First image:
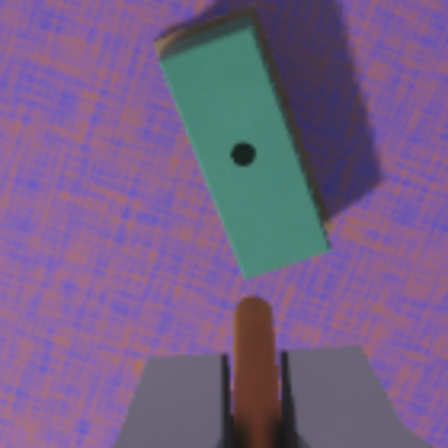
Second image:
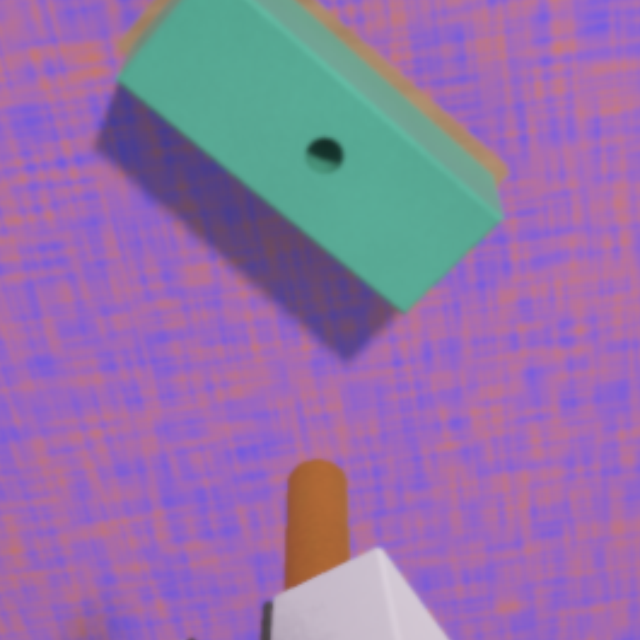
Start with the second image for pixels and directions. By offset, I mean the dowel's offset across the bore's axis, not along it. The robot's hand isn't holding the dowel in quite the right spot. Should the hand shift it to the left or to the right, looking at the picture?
It should shift it to the left.
